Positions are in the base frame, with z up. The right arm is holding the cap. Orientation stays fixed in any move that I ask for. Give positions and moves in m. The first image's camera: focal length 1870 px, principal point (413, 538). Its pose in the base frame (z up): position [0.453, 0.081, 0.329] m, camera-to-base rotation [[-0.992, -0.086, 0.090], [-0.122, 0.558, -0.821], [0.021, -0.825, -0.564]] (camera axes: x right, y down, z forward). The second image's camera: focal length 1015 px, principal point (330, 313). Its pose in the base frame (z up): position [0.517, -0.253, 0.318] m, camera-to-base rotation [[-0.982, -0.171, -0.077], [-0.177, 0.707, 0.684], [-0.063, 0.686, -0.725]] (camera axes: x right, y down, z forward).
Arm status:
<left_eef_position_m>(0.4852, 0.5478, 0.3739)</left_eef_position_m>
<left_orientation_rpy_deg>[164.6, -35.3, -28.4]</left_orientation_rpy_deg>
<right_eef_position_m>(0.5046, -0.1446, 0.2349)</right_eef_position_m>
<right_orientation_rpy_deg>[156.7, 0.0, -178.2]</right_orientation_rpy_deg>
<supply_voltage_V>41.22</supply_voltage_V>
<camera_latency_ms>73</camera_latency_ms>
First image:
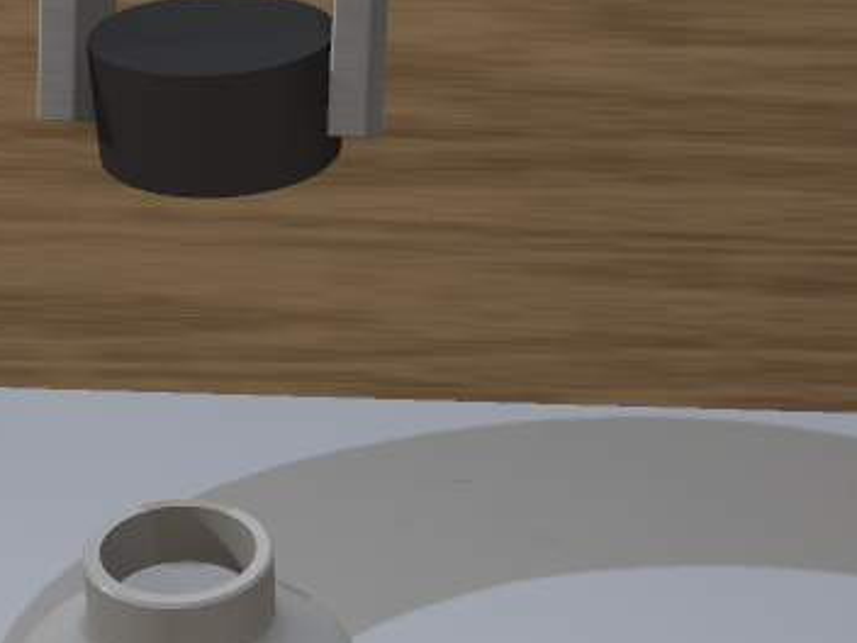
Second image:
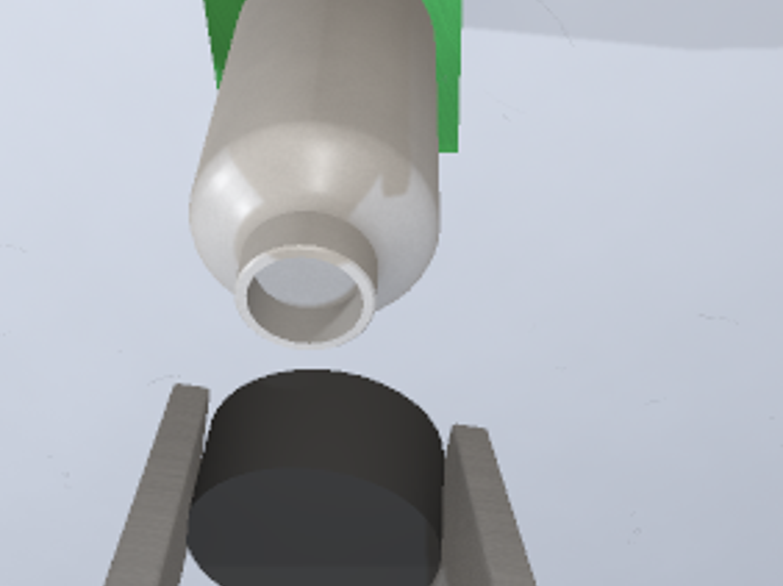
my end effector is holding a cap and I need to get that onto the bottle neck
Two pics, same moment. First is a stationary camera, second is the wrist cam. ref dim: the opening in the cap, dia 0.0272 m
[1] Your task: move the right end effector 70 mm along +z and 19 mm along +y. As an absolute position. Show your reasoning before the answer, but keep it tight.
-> Now at (0.5046, -0.1446, 0.2349)
Move by (0.0000, 0.0190, 0.0700)
x: 0.5046 + 0.0000 = 0.5046
y: -0.1446 + 0.0190 = -0.1256
z: 0.2349 + 0.0700 = 0.3049
So: (0.5046, -0.1256, 0.3049)
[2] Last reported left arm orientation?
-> [164.6, -35.3, -28.4]
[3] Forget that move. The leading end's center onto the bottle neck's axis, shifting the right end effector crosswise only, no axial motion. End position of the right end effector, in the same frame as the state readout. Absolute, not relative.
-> (0.5083, -0.1241, 0.2349)
